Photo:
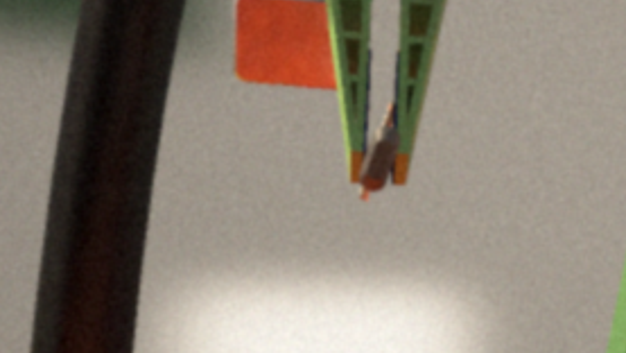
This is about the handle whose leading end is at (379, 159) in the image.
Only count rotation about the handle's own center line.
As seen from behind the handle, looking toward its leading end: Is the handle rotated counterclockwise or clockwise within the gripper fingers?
Counterclockwise
